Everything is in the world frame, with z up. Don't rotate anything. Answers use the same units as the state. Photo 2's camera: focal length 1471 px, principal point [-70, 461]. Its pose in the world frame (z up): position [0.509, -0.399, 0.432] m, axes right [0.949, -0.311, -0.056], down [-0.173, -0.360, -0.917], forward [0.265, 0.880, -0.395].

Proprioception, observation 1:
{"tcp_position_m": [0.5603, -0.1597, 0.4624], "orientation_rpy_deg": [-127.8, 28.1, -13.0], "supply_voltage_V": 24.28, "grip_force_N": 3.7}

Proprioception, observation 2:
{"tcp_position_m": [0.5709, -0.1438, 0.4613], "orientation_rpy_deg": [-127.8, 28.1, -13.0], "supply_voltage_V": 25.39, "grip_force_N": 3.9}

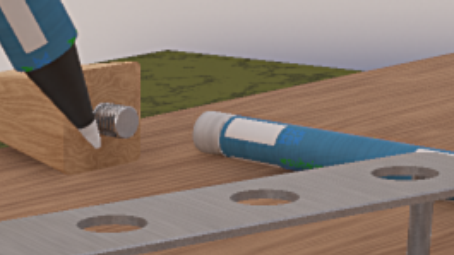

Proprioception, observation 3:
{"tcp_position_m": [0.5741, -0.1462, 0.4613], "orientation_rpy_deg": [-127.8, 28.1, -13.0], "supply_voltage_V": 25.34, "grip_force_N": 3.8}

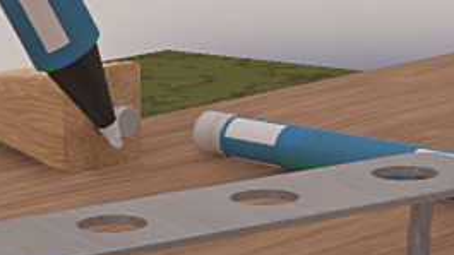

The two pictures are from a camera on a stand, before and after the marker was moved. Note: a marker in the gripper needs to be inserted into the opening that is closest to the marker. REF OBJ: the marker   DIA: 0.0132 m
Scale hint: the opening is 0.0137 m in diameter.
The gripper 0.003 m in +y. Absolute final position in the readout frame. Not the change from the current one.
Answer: [0.5741, -0.1432, 0.4613]
